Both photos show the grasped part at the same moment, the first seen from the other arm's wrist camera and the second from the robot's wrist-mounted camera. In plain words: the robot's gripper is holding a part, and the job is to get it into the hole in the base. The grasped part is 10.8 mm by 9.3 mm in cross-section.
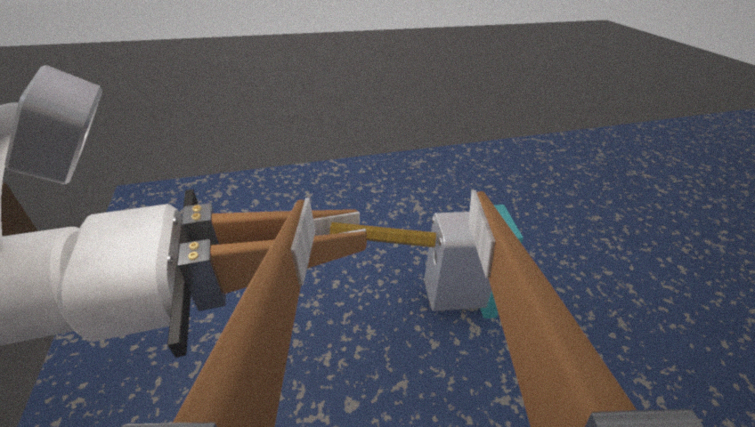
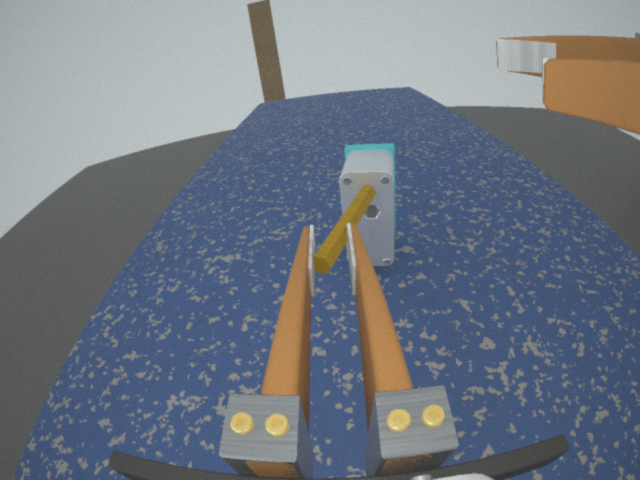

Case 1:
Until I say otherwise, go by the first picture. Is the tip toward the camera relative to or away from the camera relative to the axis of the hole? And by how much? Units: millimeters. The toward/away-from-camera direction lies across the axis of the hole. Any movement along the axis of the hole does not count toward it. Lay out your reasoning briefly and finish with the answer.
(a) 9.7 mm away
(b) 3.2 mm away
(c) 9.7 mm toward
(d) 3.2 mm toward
The first picture: tip at (435, 240), hole at (435, 256)
The second picture: tip at (368, 192), hole at (371, 212)
Let g be the gap along the axis, d the offset away from the first picture's camera, and s the offset downward in the first picture
s ≈ -11.7 mm
In the first picture it looks -0.9 mm out along the axis: 0.97 g + 0.23 d = -0.9
In the second picture it looks -3.1 mm across the axis (right is positive): -0.62 d + 0.78 s = -3.1
Solving: g = 1.4 mm, d = -9.7 mm
Answer: c

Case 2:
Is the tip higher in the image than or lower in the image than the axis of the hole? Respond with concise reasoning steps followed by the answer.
Tip at (435, 240), hole at (435, 256)
Gap along the axis ≈ 1.4 mm
Pushed straight in, it lands at (437, 240)
Its miss has a component of 16.7 px up in the image
Scale that way ≈ 1.43 px/mm
Offset = 16.7 / 1.43 = 11.7 mm
Answer: higher

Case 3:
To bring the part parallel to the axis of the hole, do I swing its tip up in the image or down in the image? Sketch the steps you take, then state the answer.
Tip at (435, 240)
50 mm back along its center line: (363, 232)
If it were straight, that would be at (363, 243)
The difference has a component of 11.0 px up in the image
At about 1.45 px/mm, that's 11.0 / 1.45 = 7.6 mm
Its rear end leans asin(7.6 / 50) = 9° that way, so its tip points down in the image
Answer: up

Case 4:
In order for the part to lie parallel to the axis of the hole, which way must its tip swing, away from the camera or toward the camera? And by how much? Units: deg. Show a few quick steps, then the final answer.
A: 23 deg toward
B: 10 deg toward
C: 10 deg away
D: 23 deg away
If it were straight, the part would be seen about 77° from end-on
It's seen about 87° from end-on
Its rear end leans 87 - 77 = 10° away from the camera, so its tip points toward the camera
Answer: C

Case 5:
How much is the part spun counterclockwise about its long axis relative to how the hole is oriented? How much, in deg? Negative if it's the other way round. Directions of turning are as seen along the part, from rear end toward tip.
-1

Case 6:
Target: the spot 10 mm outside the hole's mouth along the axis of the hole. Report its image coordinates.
(421, 257)

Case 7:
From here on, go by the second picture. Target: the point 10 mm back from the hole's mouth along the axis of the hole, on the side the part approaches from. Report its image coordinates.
(370, 220)

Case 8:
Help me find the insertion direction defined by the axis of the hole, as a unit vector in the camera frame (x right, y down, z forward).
[0.19, -0.57, 0.80]

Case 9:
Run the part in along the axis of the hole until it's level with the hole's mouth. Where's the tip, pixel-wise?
(368, 191)

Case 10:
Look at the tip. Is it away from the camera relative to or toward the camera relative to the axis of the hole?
toward

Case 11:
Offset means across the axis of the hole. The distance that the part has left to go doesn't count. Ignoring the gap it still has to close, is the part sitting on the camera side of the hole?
Yes
